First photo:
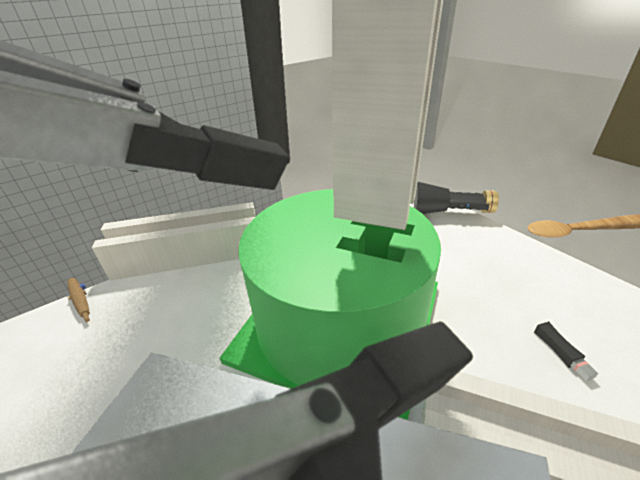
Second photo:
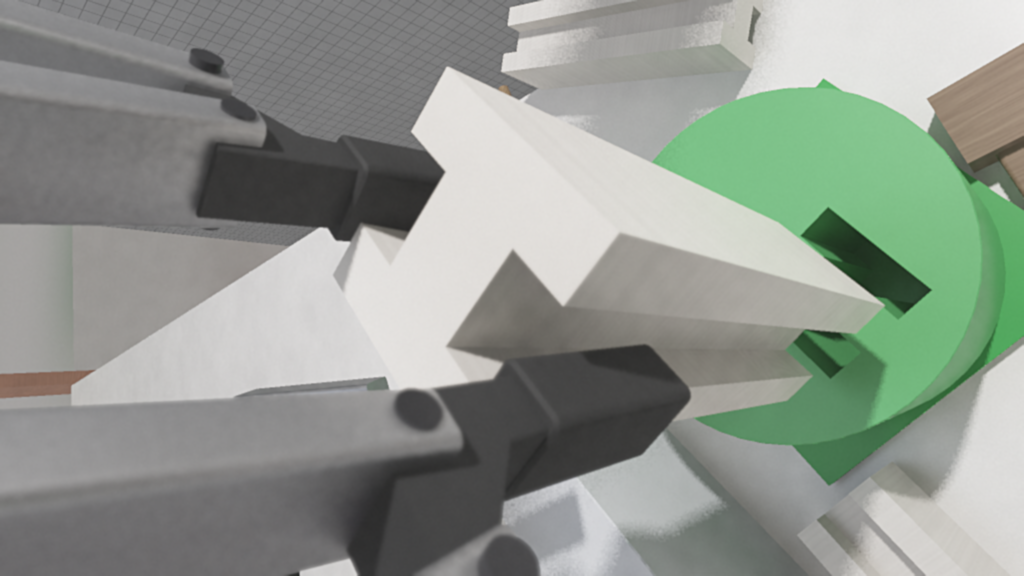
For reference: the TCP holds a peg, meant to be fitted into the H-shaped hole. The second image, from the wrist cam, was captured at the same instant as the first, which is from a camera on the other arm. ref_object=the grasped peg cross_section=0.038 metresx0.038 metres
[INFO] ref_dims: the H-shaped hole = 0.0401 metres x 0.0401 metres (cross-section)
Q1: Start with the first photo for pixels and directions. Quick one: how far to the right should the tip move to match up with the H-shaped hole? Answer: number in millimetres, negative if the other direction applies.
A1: 1

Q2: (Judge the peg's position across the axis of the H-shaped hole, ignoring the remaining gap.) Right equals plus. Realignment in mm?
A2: 1 mm

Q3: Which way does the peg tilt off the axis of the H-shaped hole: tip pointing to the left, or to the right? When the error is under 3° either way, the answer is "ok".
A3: ok

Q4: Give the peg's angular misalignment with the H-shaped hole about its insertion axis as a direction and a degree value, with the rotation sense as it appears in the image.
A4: anticlockwise 2.7 deg

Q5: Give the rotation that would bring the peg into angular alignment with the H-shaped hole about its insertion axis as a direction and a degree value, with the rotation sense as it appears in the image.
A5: clockwise 2.7 deg

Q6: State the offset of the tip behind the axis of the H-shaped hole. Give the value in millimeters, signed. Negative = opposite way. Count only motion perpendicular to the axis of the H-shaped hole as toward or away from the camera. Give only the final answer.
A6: -9

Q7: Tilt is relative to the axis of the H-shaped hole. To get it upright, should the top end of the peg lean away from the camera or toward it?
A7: toward

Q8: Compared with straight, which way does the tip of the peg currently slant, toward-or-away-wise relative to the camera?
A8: Toward the camera
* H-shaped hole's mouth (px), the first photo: (376, 236)
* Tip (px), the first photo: (376, 206)
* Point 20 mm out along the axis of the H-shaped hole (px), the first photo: (378, 208)
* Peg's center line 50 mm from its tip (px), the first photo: (382, 115)
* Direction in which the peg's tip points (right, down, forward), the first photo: [0.03, 0.82, 0.57]
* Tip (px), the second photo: (782, 310)
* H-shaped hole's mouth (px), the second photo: (829, 292)
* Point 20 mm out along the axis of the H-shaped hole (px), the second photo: (809, 289)
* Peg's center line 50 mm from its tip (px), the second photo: (715, 299)
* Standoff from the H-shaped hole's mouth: 27 mm
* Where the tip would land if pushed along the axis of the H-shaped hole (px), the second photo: (811, 312)
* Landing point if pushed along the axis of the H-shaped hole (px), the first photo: (373, 244)
